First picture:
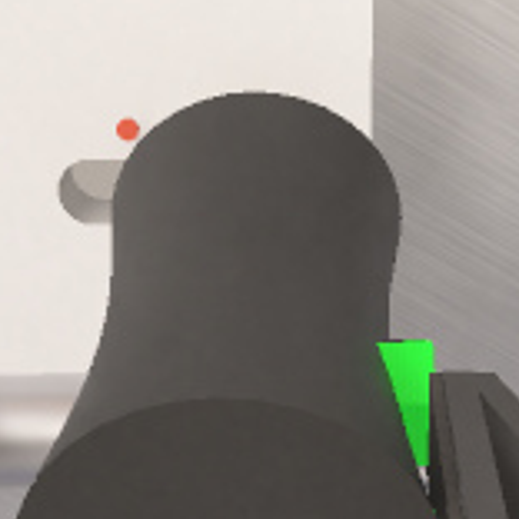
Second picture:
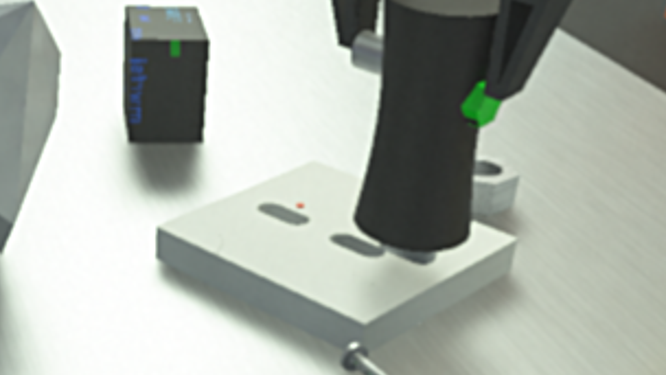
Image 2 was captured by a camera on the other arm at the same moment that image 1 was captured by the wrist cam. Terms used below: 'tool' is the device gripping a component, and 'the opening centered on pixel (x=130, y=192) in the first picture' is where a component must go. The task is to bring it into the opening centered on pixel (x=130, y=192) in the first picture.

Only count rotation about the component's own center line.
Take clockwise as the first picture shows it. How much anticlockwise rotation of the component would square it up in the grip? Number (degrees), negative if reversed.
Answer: -1.6
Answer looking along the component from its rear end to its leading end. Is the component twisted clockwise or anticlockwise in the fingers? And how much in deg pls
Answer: anticlockwise, 1.6 degrees
